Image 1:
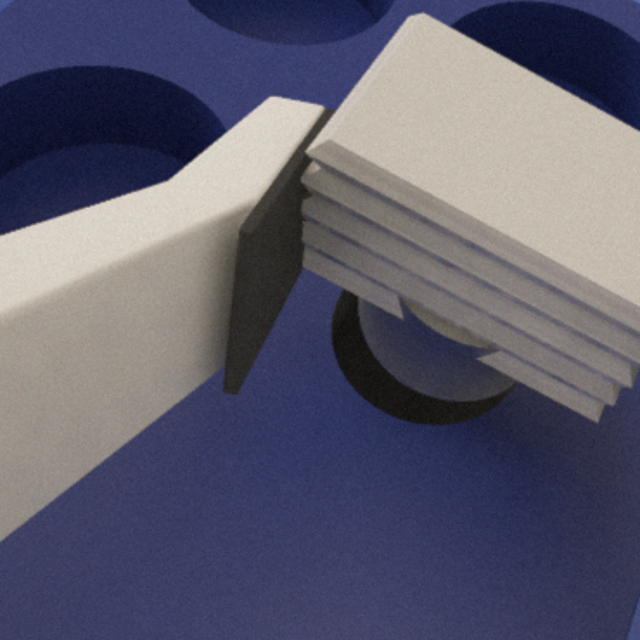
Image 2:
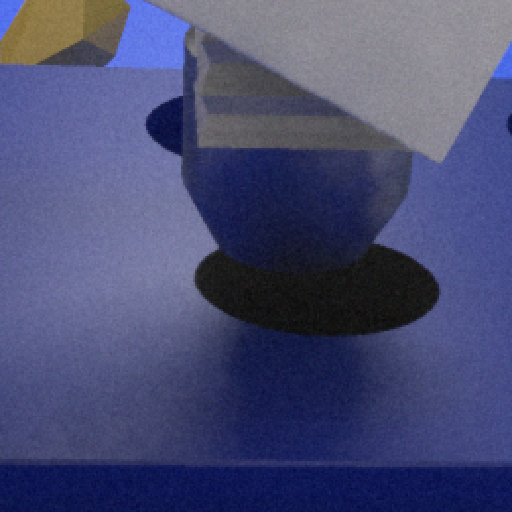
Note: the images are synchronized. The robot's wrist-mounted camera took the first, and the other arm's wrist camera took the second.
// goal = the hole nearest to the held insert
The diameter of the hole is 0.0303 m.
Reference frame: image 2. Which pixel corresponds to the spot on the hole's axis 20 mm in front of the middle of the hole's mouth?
(328, 124)
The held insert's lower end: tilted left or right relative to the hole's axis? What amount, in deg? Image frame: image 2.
0°
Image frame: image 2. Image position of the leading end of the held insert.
(291, 235)
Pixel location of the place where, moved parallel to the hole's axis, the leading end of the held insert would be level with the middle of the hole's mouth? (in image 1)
(432, 356)
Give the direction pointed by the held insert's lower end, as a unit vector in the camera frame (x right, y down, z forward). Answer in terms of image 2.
[-0.05, 0.84, 0.55]
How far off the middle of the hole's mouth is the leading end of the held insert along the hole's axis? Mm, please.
7 mm
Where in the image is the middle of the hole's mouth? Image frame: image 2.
(316, 281)
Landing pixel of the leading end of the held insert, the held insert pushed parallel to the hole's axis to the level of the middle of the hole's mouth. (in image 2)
(288, 286)
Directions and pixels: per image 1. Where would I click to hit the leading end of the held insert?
(440, 334)
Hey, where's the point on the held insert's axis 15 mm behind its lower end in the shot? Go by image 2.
(299, 117)
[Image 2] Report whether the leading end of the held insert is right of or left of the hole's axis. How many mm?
Left, 3 mm
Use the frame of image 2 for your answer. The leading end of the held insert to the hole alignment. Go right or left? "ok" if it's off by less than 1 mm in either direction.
Right
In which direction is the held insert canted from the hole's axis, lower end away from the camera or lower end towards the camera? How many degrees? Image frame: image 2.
Away, 4°
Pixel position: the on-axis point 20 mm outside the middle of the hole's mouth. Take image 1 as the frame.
(457, 262)
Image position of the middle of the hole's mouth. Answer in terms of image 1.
(432, 331)
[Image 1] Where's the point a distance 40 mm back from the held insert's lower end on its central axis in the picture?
(526, 182)
